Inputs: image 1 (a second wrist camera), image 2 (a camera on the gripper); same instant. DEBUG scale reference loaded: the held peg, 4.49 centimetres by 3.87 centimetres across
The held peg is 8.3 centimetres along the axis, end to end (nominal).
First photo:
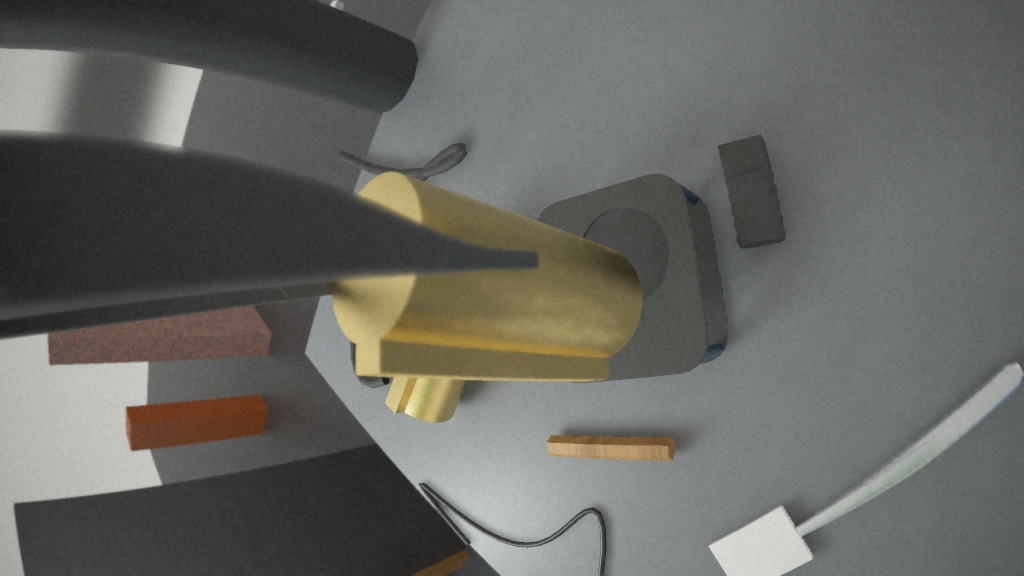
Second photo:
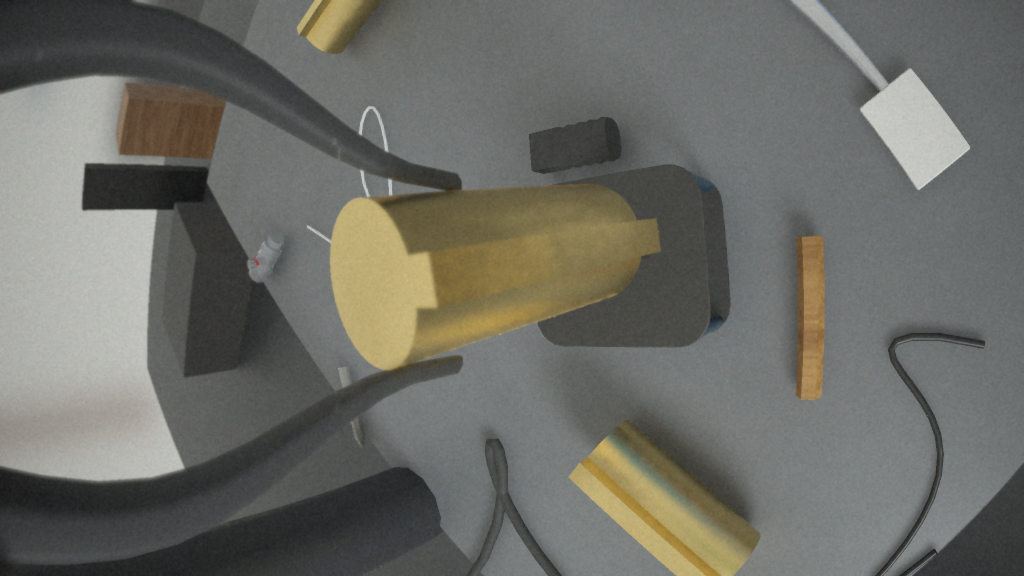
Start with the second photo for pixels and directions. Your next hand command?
Swing the held peg's tail end 7 degrees toward the top of the picture and 8 degrees nearer to the camera, pivoting on its tip. Shift the held peg 2.9 mm toward the bottom of the picture and 18.7 mm further from the camera. Then push it straight in.
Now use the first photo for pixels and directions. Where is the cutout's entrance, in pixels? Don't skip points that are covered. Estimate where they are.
[621, 256]
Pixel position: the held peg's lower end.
[592, 303]
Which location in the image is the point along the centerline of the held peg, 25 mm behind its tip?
[543, 293]
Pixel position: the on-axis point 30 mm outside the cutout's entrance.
[585, 249]
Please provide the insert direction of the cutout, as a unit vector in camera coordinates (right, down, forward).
[0.60, 0.02, 0.80]
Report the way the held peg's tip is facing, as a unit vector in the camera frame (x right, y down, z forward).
[0.69, 0.15, 0.71]
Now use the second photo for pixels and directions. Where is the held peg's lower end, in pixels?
[591, 242]
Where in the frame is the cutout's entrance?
[589, 249]
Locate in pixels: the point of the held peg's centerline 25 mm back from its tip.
[542, 251]
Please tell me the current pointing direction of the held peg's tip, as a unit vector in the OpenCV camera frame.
[0.70, -0.18, 0.69]
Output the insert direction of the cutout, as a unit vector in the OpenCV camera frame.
[0.61, -0.07, 0.79]
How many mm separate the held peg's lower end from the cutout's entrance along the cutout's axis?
33.0 mm
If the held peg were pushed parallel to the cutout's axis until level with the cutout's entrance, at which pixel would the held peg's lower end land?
[631, 243]
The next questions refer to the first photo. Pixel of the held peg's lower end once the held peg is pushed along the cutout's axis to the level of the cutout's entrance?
[631, 303]
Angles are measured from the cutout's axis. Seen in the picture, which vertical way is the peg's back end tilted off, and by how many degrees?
Up, 7°
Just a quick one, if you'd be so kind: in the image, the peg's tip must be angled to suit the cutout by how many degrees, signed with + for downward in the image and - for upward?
-7°
